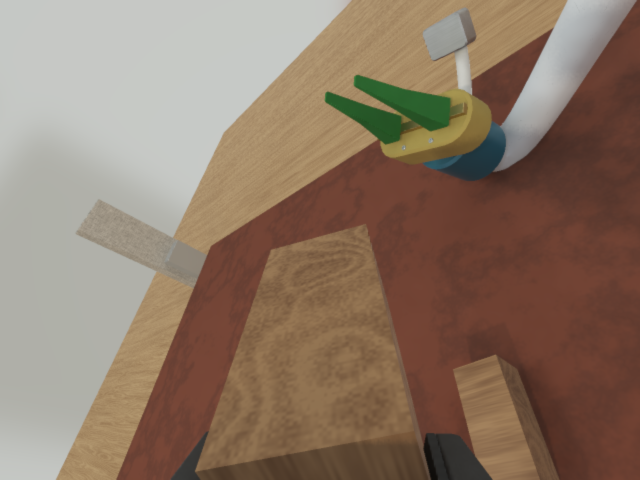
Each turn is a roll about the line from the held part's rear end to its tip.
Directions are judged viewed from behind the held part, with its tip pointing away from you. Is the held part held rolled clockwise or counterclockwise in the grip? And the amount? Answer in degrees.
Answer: 17.0 deg counterclockwise
